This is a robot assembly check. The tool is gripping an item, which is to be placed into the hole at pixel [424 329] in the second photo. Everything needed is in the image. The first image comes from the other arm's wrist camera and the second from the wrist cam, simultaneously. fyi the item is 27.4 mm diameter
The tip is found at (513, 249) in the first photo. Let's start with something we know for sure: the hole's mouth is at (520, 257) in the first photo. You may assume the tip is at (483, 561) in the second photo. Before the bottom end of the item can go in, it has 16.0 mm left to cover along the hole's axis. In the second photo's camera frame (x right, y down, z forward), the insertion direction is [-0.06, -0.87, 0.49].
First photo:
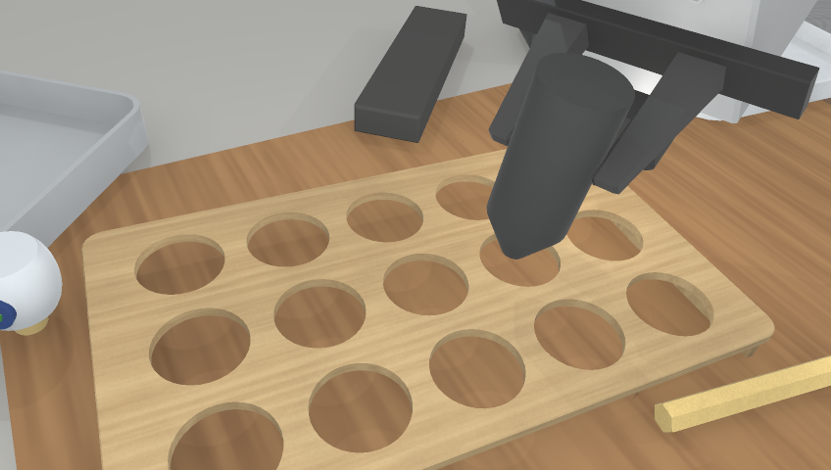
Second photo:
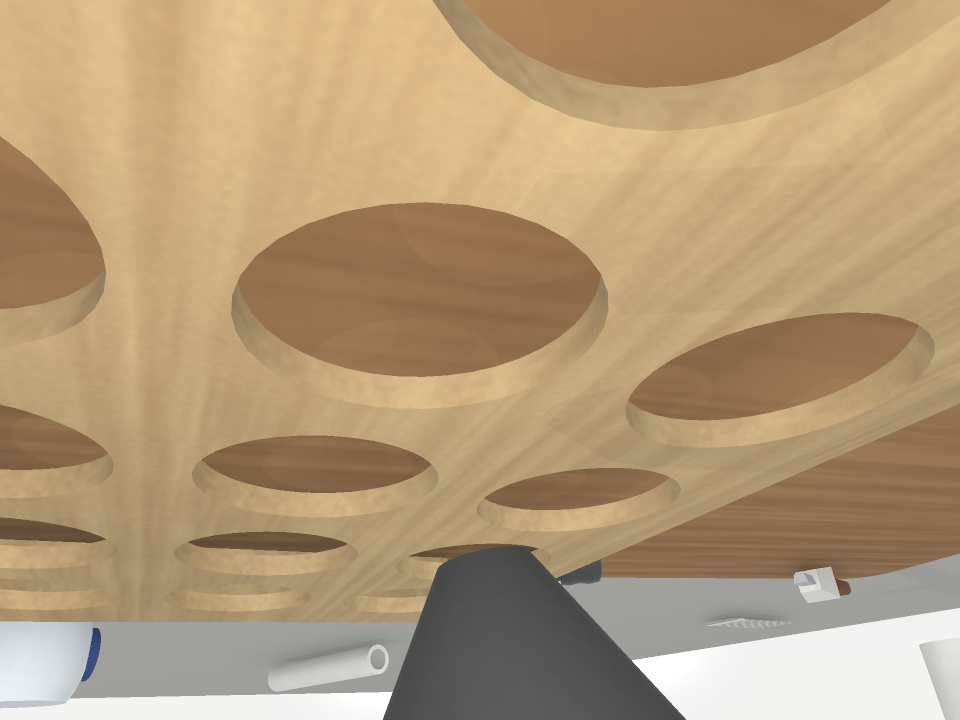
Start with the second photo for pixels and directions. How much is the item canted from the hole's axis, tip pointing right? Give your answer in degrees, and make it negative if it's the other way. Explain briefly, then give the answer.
Tip at (483, 561)
10 mm back along its center line: (507, 680)
If it were straight, that would be at (491, 683)
The difference has a component of 15.9 px right
At about 11.93 px/mm, that's 15.9 / 11.93 = 1.3 mm
Its tail end leans asin(1.3 / 10) = 7° that way, so its tip points left
=> -7

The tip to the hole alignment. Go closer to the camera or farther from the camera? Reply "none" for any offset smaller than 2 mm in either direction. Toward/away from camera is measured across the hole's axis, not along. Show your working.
The second photo: tip at (483, 561), hole at (424, 329)
The first photo: tip at (513, 249), hole at (520, 257)
Let g be the gap along the axis, d the offset away from the second photo's camera, and s the offset to the right in the second photo
s ≈ 4.2 mm
In the second photo it looks 21.2 mm out along the axis: 0.85 g + 0.53 d - 0.02 s = 21.2
In the first photo it looks 1.9 mm out along the axis: 0.74 g - 0.6 d - 0.3 s = 1.9
Solving: g = 16.0 mm, d = 14.5 mm
=> closer

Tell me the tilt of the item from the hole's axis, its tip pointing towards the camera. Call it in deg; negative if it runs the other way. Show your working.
If it were straight, the item would be seen about 77° from end-on
It's seen about 77° from end-on
Its tail end leans 77 - 77 = 0°
=> 0
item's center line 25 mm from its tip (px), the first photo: (535, 197)
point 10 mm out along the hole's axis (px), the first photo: (524, 237)
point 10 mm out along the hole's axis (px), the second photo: (427, 441)
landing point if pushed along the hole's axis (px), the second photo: (473, 403)
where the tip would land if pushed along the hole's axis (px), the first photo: (505, 282)
